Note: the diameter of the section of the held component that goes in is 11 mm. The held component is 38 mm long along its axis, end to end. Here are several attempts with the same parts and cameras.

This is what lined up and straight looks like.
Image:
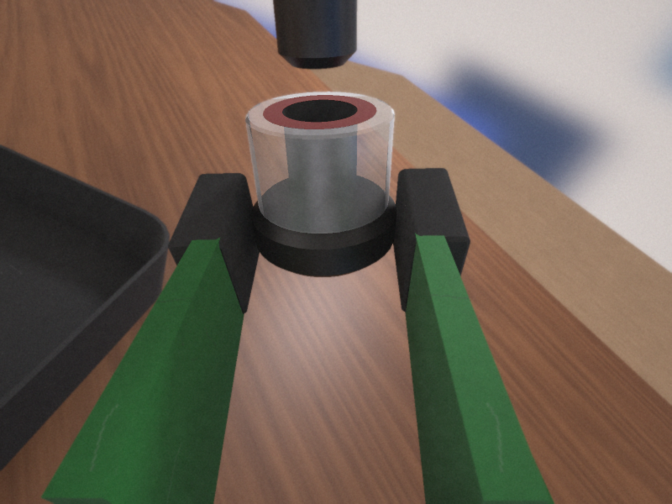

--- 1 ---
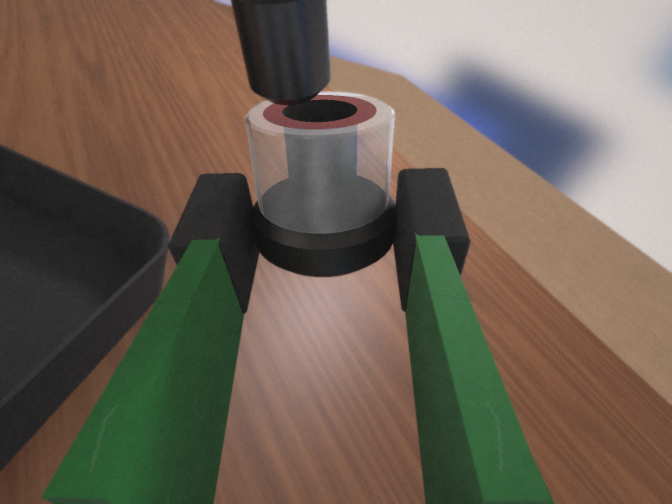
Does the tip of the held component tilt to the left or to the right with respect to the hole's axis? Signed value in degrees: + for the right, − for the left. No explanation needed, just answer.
2
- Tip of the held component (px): (291, 90)
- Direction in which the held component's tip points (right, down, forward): [0.04, 0.64, 0.77]

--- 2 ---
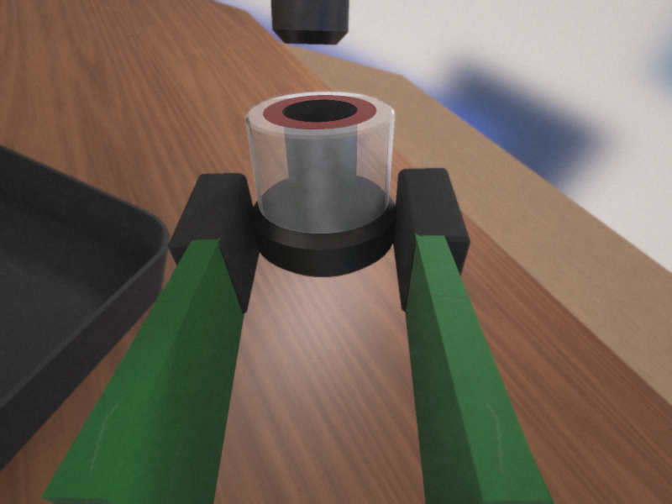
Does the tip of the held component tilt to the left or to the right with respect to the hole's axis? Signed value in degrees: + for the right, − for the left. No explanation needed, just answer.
-3
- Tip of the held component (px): (310, 44)
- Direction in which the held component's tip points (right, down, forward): [-0.03, 0.88, 0.48]

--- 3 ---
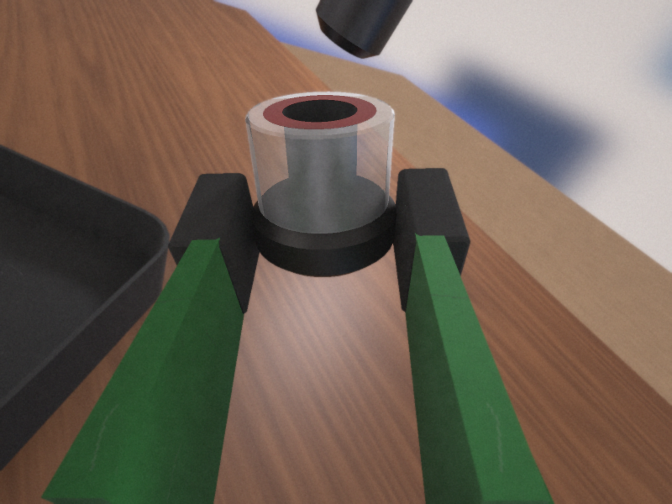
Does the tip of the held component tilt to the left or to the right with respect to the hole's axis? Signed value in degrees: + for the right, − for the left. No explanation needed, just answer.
-32
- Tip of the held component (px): (342, 42)
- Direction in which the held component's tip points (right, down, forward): [-0.51, 0.65, 0.56]

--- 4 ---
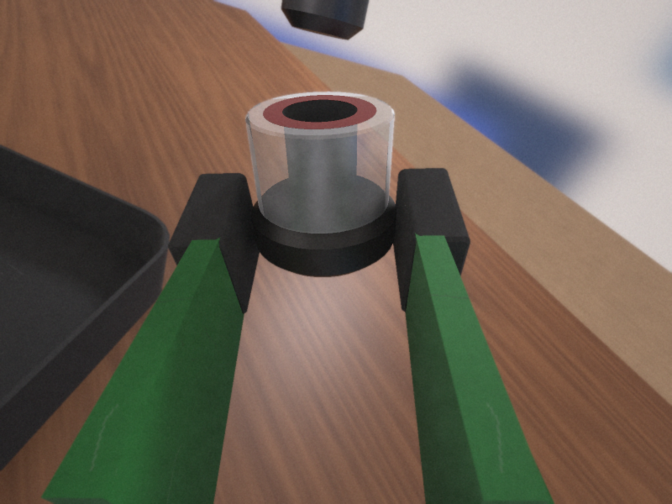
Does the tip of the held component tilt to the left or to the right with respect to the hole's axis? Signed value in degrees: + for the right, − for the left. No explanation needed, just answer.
-13
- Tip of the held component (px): (320, 33)
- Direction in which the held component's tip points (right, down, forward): [-0.20, 0.87, 0.44]

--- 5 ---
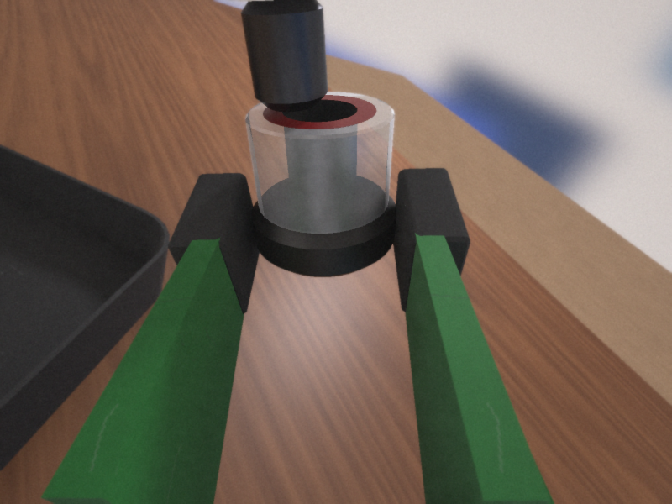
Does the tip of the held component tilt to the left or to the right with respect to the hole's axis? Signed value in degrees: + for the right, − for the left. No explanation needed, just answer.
2
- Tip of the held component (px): (292, 103)
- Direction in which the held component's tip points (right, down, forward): [0.05, 0.79, 0.61]
